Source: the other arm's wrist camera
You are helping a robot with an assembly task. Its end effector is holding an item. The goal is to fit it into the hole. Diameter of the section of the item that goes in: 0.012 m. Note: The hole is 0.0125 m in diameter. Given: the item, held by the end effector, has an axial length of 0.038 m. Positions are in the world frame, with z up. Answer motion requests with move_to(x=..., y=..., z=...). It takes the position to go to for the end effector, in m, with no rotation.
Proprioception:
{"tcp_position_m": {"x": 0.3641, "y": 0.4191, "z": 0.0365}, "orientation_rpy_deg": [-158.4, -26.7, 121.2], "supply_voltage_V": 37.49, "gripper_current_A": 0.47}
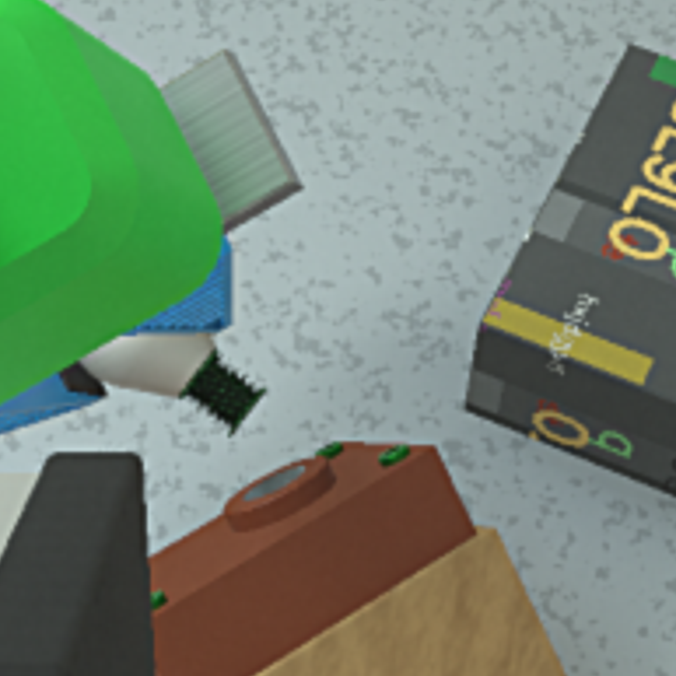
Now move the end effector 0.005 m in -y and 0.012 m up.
move_to(x=0.3641, y=0.4141, z=0.0485)
